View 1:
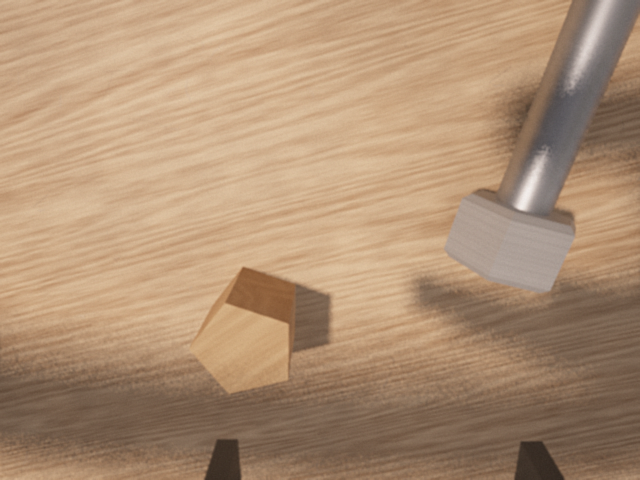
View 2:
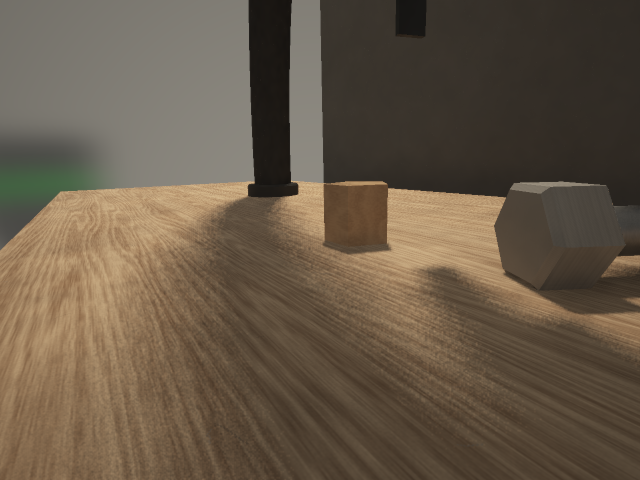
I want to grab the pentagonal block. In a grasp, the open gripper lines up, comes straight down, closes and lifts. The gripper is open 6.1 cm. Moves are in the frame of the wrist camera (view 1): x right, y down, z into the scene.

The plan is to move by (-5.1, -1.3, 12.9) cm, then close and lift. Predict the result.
It's held firmly, and lifts cleanly.

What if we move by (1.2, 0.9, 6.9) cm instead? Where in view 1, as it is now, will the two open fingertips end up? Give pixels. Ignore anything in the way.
(303, 401) and (464, 402)
